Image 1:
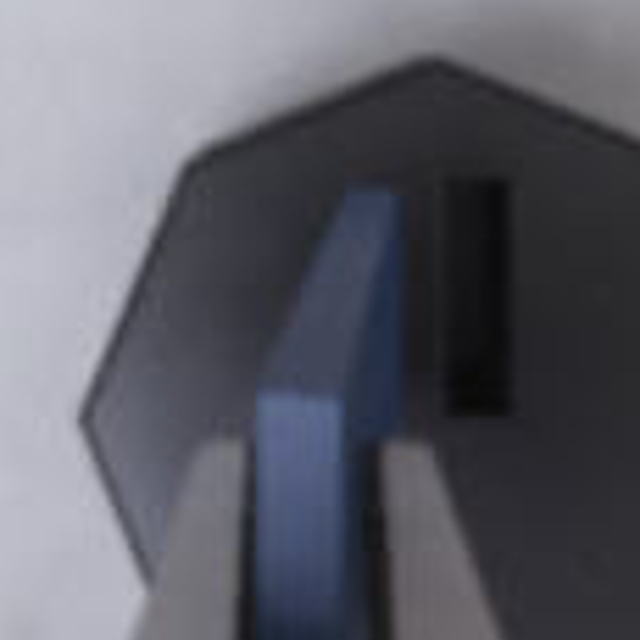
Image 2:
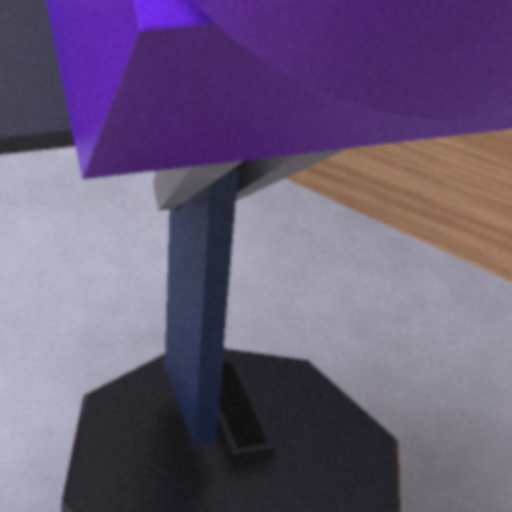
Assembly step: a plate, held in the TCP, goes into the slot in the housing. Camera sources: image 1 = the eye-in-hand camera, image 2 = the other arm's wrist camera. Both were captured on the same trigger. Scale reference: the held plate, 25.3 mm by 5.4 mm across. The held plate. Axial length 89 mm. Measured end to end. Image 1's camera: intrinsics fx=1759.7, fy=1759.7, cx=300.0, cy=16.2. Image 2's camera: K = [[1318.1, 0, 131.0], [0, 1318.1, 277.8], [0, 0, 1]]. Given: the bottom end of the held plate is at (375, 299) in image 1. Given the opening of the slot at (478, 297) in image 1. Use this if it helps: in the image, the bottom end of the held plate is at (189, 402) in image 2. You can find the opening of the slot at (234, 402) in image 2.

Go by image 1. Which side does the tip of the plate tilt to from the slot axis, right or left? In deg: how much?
Right, 5 deg

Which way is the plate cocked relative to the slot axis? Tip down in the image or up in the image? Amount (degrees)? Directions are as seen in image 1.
Up, 4 deg

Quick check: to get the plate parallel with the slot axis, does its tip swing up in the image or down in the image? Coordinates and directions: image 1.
Down
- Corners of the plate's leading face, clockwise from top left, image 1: (351, 187), (399, 187), (399, 411), (351, 410)
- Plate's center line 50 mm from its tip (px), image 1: (343, 422)
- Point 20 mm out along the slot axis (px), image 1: (496, 324)
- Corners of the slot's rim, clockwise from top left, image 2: (203, 364), (231, 360), (267, 442), (237, 447)
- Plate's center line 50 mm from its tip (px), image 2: (197, 263)
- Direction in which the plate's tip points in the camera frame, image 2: [0.00, 0.66, 0.75]
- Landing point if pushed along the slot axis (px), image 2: (188, 409)
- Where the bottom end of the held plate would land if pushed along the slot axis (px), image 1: (374, 296)

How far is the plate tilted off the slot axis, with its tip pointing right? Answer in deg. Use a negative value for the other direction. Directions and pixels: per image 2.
3

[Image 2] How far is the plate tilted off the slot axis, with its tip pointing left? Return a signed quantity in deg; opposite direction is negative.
-3
